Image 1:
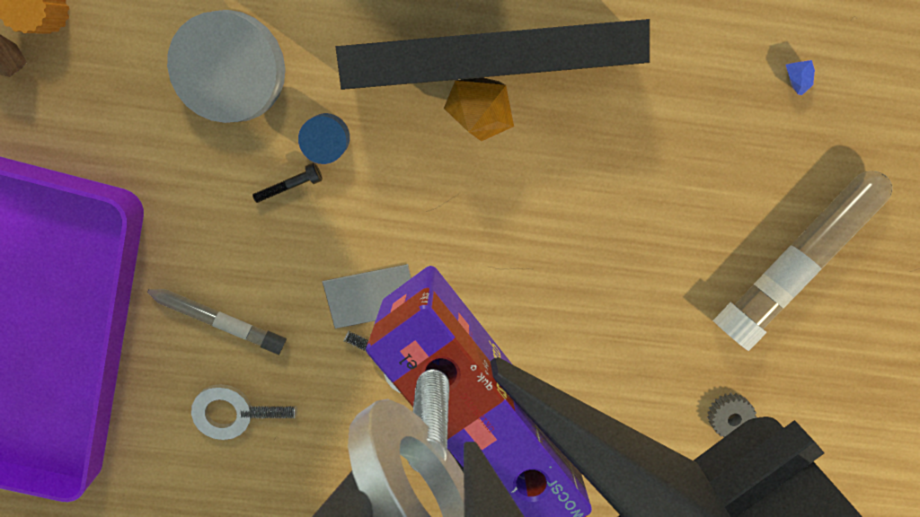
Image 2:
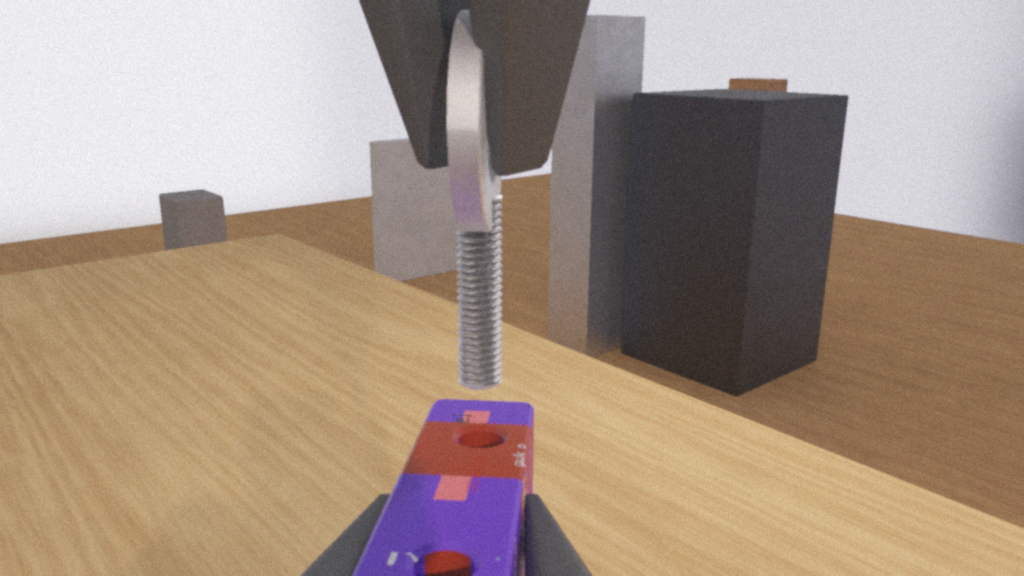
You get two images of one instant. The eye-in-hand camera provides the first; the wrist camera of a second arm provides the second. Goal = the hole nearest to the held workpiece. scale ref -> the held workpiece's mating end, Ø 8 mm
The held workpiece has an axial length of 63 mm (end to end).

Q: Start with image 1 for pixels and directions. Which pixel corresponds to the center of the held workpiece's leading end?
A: [432, 384]
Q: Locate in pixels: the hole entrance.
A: [440, 374]
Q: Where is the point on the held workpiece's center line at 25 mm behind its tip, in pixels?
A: [428, 435]
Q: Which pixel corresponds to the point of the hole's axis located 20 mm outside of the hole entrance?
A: [438, 410]
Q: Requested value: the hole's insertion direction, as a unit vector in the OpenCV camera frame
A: [0.00, -0.25, 0.97]
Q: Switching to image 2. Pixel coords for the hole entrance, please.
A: [480, 435]
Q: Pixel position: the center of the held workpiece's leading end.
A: [479, 382]
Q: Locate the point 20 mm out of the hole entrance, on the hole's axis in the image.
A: [480, 329]
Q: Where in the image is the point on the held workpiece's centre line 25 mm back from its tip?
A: [479, 245]
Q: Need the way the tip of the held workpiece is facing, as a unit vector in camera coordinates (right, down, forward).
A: [-0.01, 0.97, 0.24]
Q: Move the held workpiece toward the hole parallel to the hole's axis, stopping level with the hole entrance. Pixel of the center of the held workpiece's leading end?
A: [480, 430]
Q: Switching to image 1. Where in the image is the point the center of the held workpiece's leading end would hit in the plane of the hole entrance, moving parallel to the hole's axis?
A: [434, 368]
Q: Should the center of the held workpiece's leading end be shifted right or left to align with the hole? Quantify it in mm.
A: 1.8 mm right
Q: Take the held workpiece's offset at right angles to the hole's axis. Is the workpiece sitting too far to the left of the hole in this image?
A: Yes
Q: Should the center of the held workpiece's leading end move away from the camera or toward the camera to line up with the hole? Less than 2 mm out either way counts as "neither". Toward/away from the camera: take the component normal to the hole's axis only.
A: neither
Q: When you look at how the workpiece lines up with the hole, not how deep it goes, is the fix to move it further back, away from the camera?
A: Yes
